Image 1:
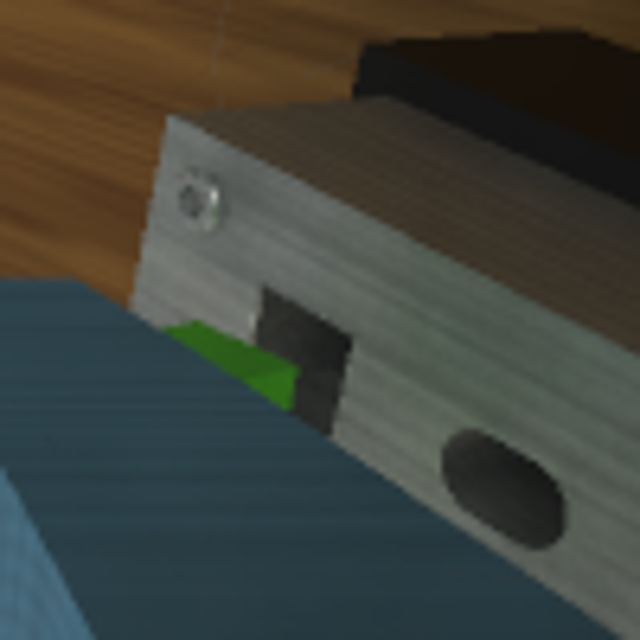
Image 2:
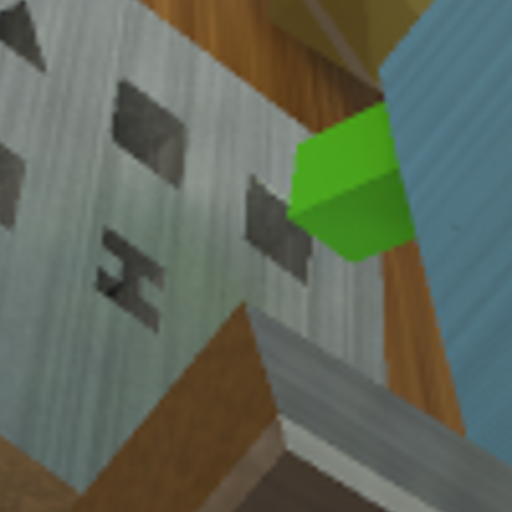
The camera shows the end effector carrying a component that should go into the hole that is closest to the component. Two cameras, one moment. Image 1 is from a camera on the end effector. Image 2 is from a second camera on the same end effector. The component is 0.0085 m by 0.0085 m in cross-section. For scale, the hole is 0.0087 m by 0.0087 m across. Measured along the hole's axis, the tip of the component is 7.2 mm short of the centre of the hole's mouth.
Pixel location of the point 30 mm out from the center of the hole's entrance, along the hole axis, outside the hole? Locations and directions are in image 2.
(502, 78)
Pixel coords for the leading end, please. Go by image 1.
(239, 393)
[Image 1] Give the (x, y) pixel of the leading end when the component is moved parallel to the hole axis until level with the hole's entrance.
(310, 383)
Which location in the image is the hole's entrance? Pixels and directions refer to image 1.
(295, 361)
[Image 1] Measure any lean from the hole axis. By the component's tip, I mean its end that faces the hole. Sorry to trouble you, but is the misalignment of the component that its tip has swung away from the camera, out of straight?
Yes
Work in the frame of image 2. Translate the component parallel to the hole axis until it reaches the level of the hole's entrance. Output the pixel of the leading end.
(272, 238)
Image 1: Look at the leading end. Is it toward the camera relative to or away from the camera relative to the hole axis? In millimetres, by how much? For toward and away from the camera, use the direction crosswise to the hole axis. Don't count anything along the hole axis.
toward, 0.9 mm
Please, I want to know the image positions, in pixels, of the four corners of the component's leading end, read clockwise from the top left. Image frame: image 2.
(295, 144), (357, 190), (350, 265), (285, 218)
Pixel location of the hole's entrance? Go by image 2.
(279, 230)
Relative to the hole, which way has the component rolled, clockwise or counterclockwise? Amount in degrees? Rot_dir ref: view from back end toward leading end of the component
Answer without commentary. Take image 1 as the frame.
counterclockwise, 3°
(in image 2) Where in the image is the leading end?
(322, 204)
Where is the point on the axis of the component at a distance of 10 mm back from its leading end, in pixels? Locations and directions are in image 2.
(397, 170)
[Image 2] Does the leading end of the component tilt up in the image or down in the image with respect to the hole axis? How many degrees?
up, 7°
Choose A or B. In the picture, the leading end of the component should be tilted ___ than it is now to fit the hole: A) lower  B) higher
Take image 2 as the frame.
A
